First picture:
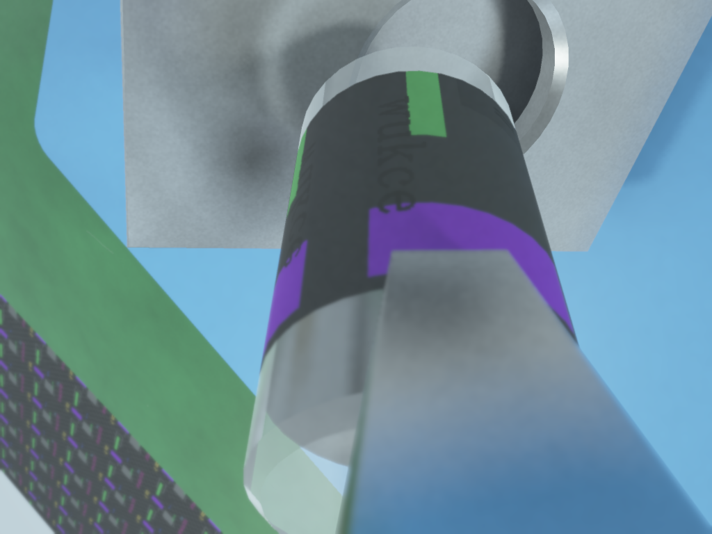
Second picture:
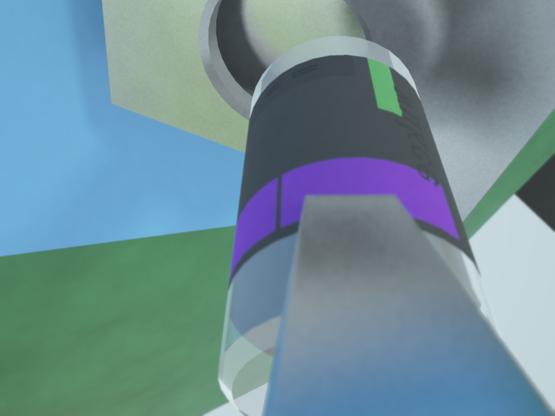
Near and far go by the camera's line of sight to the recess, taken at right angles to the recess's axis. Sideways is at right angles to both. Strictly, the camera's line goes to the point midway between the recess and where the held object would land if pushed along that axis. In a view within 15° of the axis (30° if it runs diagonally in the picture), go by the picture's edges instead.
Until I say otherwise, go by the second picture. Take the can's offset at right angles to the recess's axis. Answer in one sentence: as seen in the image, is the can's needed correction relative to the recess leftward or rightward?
Its needed correction is leftward.
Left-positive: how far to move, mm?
16 mm
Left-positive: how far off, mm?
-16 mm
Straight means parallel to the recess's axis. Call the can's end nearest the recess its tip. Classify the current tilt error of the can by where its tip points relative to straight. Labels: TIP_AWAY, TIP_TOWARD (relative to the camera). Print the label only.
TIP_AWAY
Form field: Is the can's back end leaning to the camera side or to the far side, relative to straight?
The back end leans 9° to the camera side.
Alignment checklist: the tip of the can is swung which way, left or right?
left
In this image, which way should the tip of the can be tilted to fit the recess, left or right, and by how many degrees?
Right, 14 degrees
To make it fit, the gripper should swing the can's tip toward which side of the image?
Right
